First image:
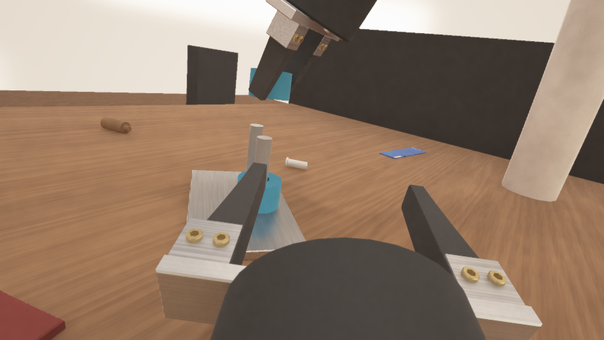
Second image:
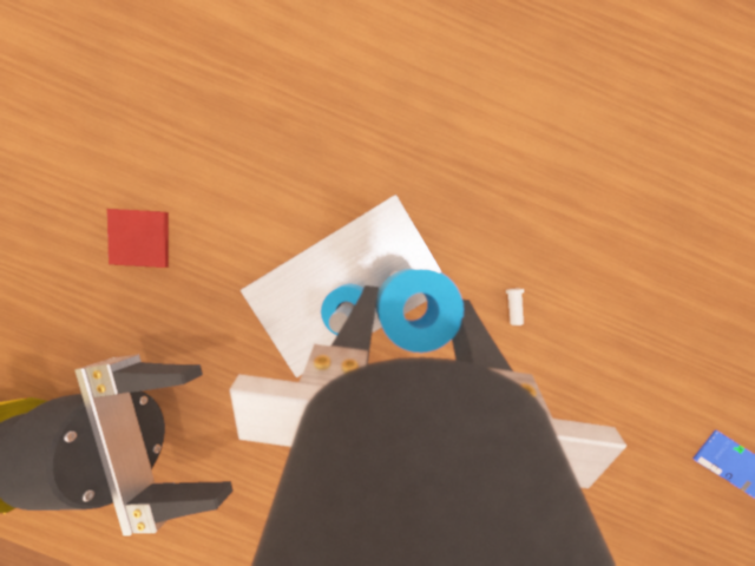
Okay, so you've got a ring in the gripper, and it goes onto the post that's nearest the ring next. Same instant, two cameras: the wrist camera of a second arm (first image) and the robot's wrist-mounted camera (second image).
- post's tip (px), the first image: (256, 125)
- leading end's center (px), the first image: (268, 98)
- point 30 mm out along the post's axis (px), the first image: (260, 88)
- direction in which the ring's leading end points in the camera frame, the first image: [-0.13, 0.96, 0.24]
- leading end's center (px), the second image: (412, 304)
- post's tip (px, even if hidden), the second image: (401, 285)
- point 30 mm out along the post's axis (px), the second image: (405, 292)
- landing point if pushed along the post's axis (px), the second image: (408, 298)
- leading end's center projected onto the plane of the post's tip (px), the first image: (265, 126)

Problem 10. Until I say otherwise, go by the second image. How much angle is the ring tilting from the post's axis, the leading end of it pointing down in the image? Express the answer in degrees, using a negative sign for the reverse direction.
2

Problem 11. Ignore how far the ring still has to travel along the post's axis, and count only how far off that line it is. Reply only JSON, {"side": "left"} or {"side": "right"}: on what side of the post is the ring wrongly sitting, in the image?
{"side": "right"}

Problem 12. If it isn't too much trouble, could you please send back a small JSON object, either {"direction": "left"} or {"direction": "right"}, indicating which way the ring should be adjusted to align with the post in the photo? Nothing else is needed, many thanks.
{"direction": "left"}

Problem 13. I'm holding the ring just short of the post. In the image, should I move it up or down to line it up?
up

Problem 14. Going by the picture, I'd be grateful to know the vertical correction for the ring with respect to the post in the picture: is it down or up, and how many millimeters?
Up, 7 mm

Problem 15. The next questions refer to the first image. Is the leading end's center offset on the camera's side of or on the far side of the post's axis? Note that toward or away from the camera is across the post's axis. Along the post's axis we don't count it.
far side

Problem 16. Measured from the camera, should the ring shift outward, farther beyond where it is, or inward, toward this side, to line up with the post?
Inward

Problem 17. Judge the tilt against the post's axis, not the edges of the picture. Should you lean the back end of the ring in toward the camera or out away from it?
toward
